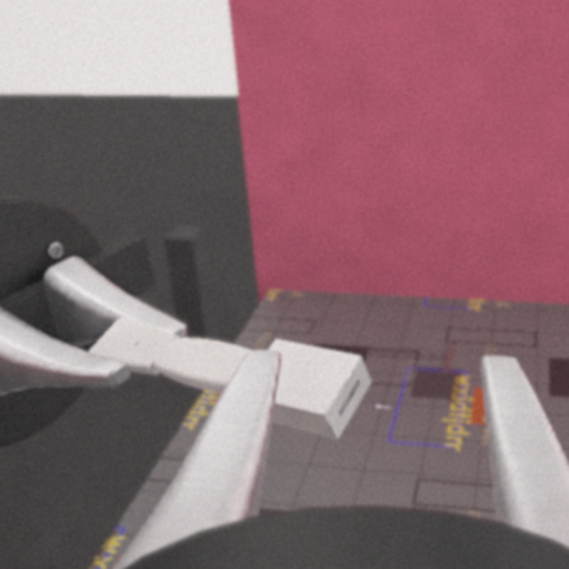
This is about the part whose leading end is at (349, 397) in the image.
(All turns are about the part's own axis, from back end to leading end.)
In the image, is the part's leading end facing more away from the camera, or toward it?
Toward
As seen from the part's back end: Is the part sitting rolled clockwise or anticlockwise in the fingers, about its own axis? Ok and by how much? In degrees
19.0 deg clockwise
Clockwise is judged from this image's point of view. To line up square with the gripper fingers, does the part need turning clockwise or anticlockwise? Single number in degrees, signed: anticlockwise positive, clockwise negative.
-19.0
